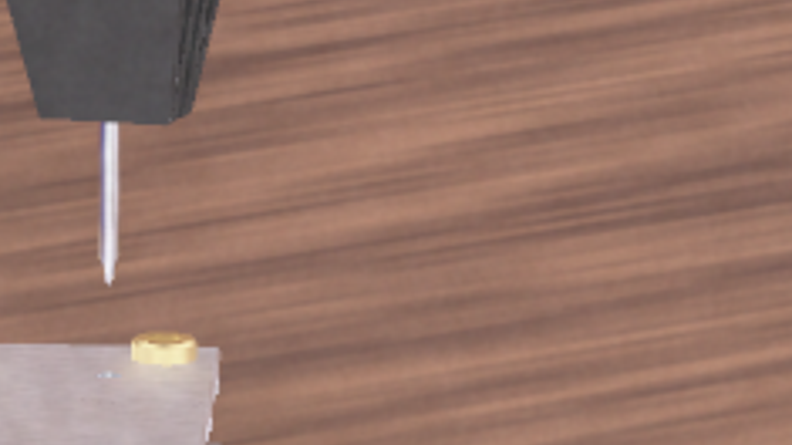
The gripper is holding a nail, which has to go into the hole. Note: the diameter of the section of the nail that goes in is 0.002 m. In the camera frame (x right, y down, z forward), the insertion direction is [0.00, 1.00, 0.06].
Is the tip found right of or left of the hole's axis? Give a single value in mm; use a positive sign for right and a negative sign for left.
0.0

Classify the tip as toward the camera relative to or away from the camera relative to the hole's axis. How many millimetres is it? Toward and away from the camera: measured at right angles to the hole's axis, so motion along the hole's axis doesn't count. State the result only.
Toward, 0.2 mm

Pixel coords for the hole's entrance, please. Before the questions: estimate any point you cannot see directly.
(109, 375)

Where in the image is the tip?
(109, 284)

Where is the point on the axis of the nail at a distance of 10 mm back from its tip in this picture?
(109, 182)

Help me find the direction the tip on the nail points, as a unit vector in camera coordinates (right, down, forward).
[0.00, 1.00, 0.06]

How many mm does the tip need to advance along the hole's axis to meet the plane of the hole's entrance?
9.1 mm

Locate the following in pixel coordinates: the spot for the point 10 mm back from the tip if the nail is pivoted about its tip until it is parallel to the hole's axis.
(109, 182)

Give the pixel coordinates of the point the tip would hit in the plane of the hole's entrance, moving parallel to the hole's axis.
(108, 375)
